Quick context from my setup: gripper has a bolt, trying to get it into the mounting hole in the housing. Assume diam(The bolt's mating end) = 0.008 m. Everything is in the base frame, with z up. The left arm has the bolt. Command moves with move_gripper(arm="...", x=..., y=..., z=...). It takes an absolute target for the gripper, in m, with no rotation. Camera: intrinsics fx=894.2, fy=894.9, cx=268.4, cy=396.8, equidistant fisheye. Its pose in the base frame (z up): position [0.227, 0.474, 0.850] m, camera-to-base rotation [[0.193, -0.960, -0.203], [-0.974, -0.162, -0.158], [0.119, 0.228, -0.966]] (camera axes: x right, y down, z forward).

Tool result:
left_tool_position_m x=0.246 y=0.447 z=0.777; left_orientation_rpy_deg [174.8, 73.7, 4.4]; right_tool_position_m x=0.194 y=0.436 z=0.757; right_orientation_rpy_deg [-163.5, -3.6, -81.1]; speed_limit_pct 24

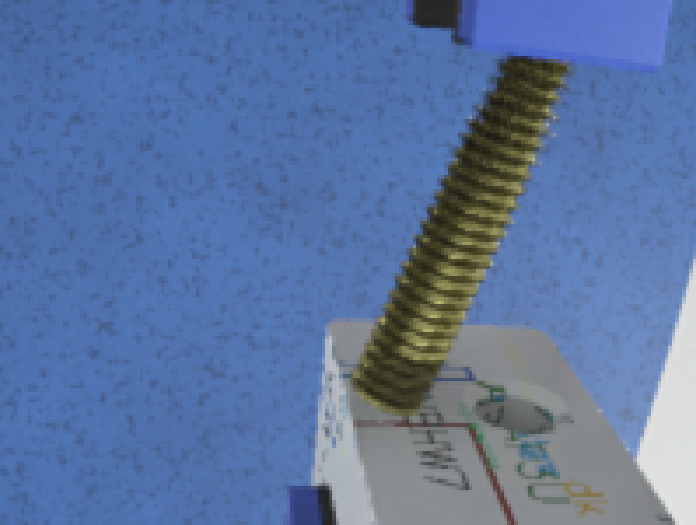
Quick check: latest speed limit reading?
24%
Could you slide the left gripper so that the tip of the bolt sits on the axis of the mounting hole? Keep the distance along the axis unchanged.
move_gripper(arm="left", x=0.249, y=0.433, z=0.777)
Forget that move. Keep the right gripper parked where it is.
move_gripper(arm="right", x=0.194, y=0.436, z=0.757)
